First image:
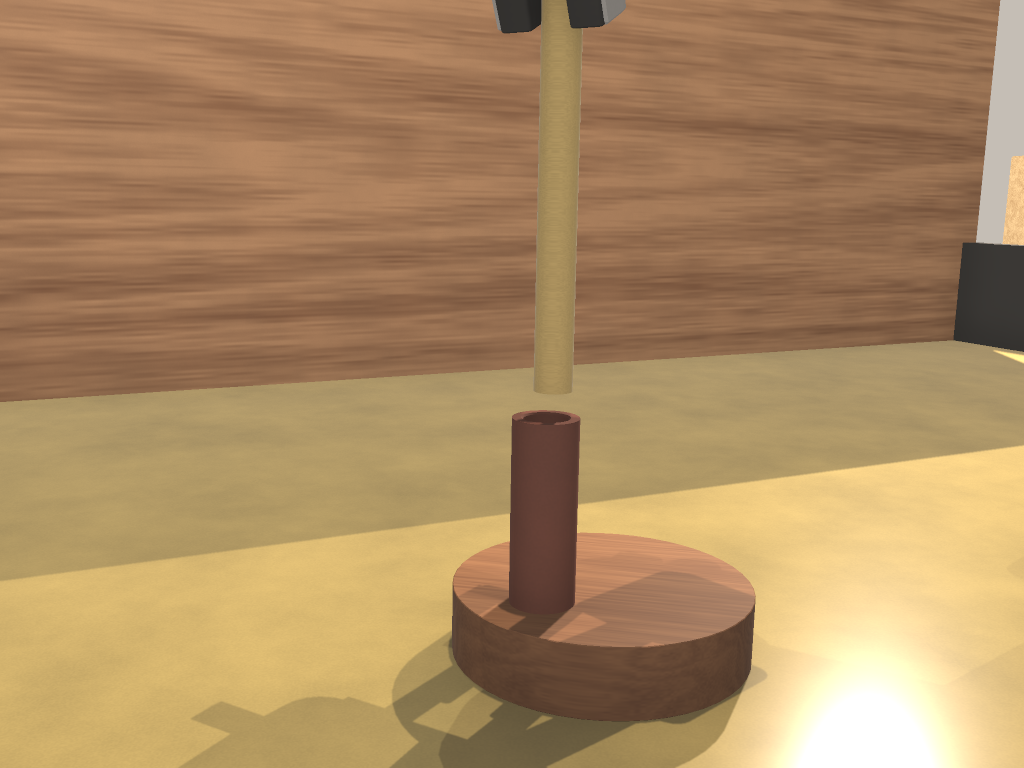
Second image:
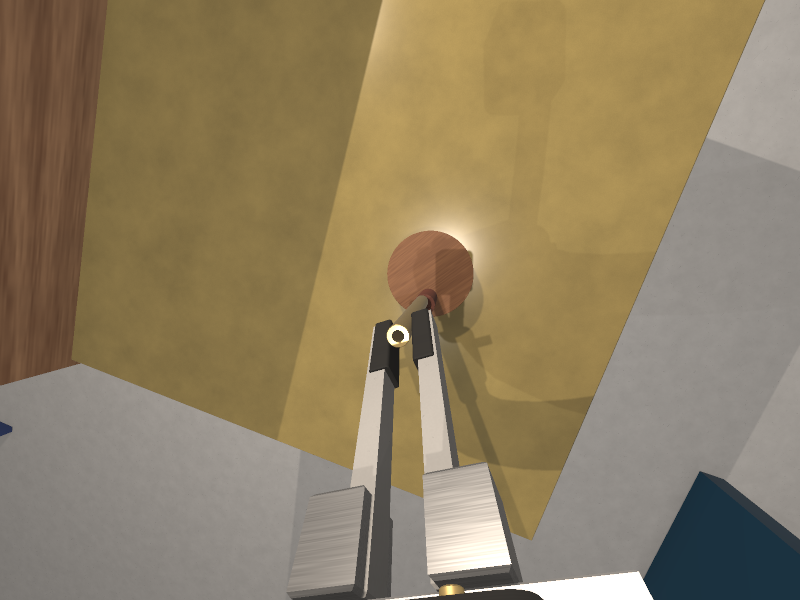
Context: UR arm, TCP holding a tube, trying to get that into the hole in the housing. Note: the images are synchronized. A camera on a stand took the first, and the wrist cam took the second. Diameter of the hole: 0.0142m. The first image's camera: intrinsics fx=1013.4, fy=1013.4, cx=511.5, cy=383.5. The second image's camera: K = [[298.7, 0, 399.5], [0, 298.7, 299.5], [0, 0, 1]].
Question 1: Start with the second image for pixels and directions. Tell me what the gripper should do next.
Shift the tube 1 mm to the right and 4 mm toward the bottom of the picture. Then guide it straight in.
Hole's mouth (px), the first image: (546, 417)
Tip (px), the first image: (553, 390)
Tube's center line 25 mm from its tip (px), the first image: (555, 309)
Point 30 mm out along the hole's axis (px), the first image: (548, 318)
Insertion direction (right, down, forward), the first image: [-0.02, 0.98, 0.18]
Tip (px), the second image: (421, 301)
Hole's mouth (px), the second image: (424, 304)
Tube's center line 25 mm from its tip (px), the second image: (419, 305)
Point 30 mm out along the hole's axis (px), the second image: (421, 309)
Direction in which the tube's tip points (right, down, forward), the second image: [0.16, -0.13, 0.98]
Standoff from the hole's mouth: 7 mm
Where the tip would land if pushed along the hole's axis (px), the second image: (422, 300)
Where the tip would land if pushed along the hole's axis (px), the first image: (552, 414)
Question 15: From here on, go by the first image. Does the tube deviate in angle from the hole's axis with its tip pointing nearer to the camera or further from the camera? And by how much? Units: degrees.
0°
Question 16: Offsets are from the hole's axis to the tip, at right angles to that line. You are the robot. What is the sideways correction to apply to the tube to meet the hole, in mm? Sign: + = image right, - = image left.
-2 mm
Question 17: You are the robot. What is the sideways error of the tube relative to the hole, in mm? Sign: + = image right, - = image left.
+2 mm
